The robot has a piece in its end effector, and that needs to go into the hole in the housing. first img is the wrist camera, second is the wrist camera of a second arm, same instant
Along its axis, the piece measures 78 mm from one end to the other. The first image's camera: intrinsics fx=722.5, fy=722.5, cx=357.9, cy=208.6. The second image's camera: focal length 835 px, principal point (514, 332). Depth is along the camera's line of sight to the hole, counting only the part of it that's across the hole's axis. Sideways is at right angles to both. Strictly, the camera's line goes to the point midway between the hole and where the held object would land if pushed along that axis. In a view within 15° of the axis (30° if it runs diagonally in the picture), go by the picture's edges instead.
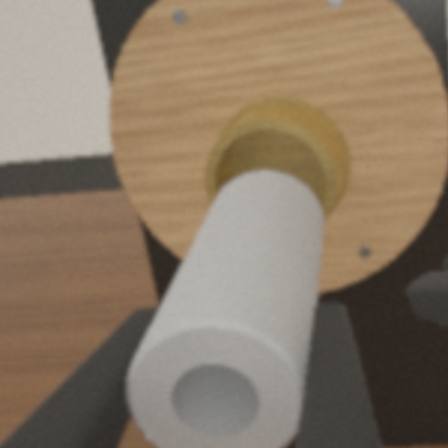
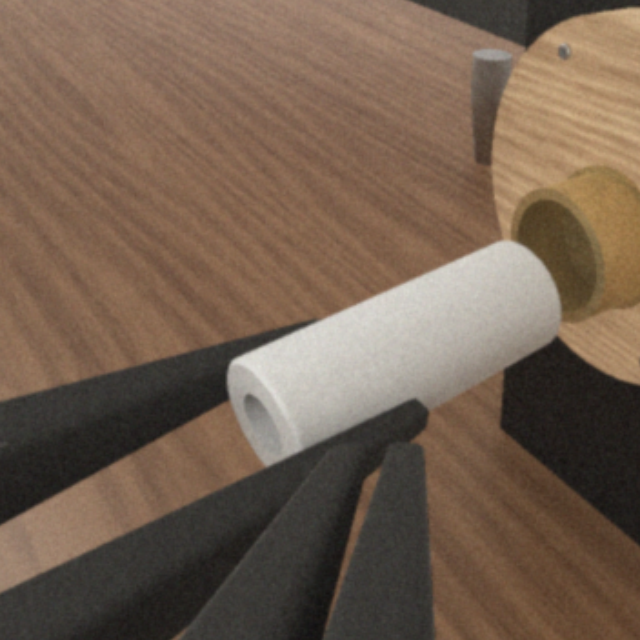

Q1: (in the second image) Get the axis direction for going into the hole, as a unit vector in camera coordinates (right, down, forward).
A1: [0.77, -0.32, 0.56]
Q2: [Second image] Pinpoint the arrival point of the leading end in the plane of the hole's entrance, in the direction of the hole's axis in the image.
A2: (553, 281)
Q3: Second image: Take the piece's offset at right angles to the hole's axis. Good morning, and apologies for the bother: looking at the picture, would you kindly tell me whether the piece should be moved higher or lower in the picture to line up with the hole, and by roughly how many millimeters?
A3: Higher, by 6 mm
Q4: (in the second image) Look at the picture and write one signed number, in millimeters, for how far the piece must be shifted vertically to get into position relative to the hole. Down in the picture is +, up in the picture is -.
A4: -6 mm
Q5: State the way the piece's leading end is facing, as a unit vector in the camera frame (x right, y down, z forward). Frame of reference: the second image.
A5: [0.71, -0.39, 0.58]
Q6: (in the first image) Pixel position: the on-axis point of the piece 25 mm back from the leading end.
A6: (255, 264)
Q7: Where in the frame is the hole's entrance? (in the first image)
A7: (270, 184)
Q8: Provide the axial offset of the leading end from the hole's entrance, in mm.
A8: 12
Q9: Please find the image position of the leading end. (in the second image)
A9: (519, 294)
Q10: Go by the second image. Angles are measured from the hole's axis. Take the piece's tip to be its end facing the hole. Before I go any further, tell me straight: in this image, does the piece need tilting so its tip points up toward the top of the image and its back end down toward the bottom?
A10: No
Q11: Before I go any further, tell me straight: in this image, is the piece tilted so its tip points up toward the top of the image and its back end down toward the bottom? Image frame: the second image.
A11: Yes
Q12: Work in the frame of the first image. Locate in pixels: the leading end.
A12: (267, 224)
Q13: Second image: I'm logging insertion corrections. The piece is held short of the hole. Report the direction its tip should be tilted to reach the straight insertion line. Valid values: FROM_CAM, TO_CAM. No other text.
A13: TO_CAM
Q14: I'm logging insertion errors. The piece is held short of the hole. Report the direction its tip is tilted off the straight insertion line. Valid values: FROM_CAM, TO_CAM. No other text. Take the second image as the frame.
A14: FROM_CAM
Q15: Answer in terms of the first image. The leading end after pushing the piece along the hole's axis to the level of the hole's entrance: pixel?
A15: (276, 209)
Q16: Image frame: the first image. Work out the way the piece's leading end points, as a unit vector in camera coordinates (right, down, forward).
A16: [0.00, -0.36, 0.93]
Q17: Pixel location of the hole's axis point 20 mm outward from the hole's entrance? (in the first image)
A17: (255, 207)
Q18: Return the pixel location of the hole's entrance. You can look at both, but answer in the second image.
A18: (555, 257)
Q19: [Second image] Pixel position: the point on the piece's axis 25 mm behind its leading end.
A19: (449, 330)
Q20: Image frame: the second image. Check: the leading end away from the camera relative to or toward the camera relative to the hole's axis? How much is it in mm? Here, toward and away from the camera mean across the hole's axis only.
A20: 4 mm away
